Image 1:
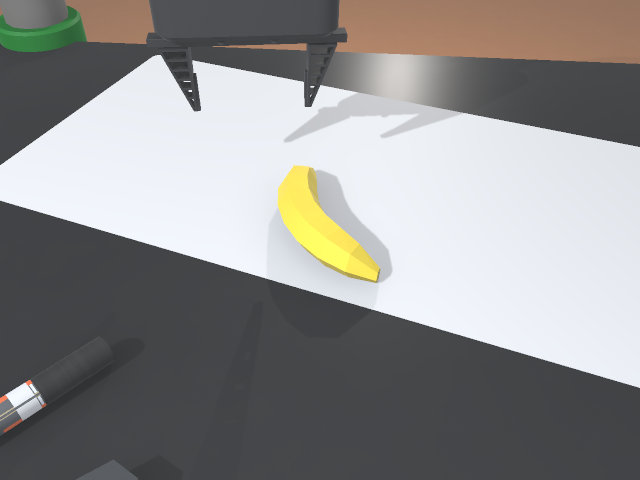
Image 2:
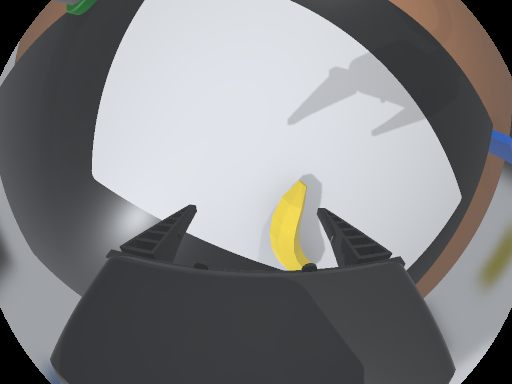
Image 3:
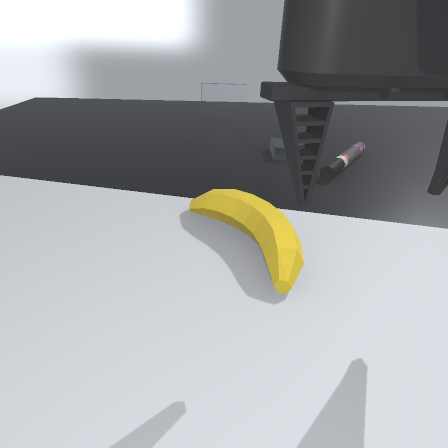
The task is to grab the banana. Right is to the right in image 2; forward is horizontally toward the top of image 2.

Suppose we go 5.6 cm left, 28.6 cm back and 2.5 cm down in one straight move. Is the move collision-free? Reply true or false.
true
